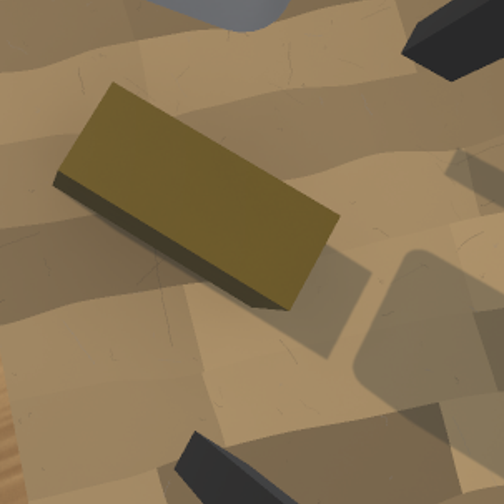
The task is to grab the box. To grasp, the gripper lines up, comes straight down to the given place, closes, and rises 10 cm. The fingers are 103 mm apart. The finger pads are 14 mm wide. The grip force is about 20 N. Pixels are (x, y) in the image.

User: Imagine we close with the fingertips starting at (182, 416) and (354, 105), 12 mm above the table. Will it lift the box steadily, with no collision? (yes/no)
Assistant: yes
